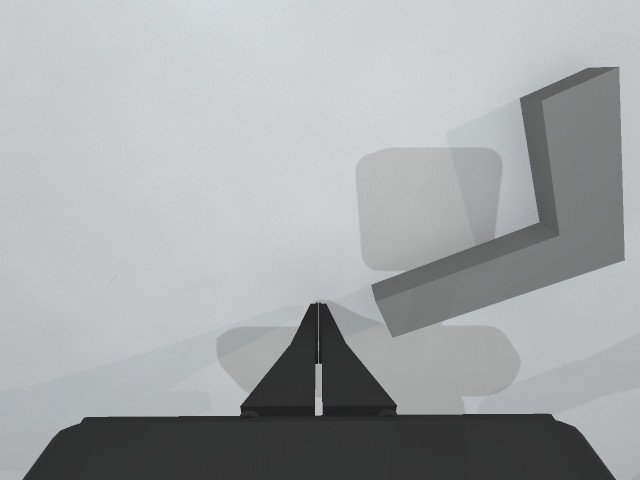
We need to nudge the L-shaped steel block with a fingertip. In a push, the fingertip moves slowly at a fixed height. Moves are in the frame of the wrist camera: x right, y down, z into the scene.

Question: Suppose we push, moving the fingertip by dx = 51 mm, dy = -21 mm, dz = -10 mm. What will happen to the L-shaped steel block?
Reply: It slides along with almost no turn.

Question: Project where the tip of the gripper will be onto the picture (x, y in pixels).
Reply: (449, 258)

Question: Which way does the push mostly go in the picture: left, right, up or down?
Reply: right

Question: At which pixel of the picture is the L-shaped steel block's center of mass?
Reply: (514, 237)
